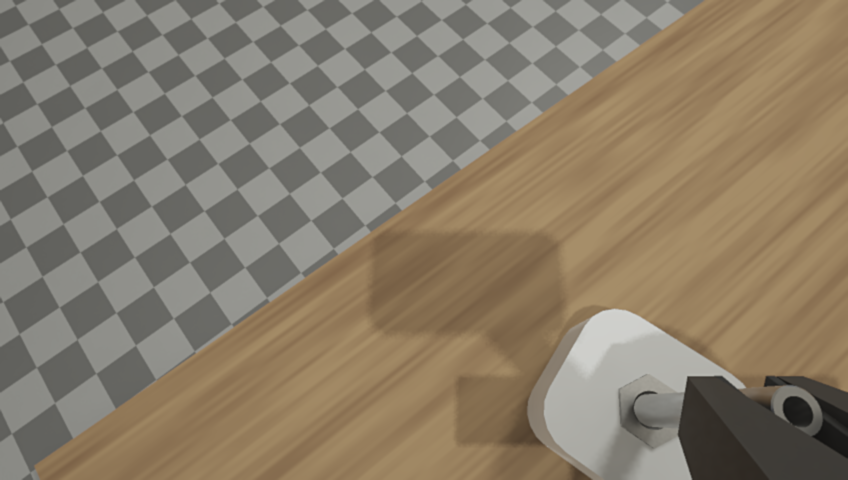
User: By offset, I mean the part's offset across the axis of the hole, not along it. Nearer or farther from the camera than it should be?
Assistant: nearer
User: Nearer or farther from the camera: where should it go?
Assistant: farther
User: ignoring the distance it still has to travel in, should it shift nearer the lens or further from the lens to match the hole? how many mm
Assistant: further from the lens, 1.7 mm
